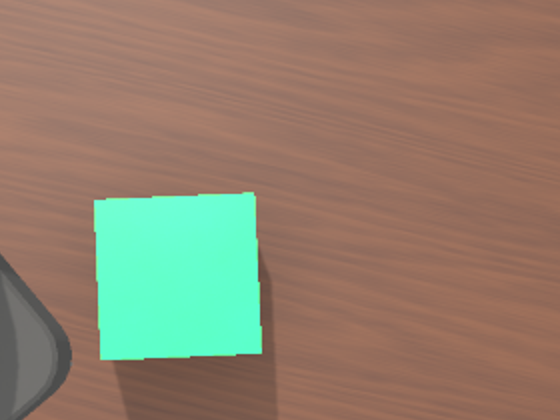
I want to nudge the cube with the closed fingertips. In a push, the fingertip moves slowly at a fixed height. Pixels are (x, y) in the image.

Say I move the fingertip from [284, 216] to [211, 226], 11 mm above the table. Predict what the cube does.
It slides, and turns counterclockwise by about 25° (seen from above).
